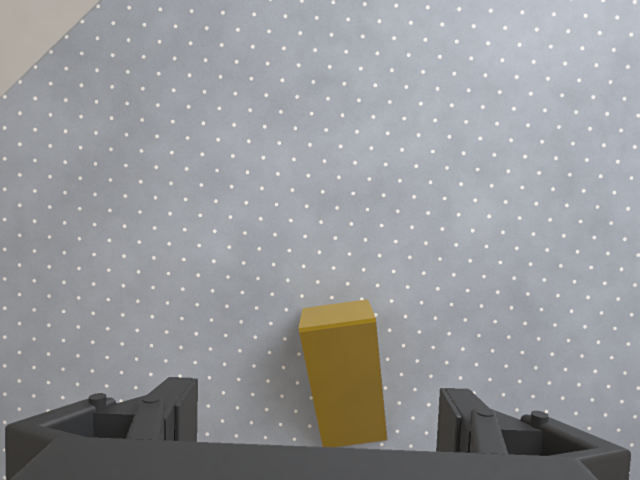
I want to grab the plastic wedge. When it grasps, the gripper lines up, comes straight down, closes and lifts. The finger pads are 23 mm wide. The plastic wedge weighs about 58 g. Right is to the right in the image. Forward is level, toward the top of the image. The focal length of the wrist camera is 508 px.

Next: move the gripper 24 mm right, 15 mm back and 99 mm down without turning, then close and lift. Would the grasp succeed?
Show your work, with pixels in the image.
Open fingertips: (290, 359) and (441, 365)
Their height above the table: 10 mm
Way in: clear.
The fingers overlap it by 25 mm from their tips.
Width at the pads: 36 mm
Once gripped, the pads press on it head-on.
Weight: about 58 g
Center of mass: (343, 362), 1 mm horizontally from the middle of where it's gripped
The pads can hold that.
Answer: Yes.

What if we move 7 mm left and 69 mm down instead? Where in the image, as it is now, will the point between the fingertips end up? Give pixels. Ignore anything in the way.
(305, 351)

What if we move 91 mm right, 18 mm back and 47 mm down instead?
(533, 409)

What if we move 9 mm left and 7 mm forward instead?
(290, 394)

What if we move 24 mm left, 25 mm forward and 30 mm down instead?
(257, 320)

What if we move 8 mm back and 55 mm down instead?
(319, 380)

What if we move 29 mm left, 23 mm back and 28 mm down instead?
(243, 442)
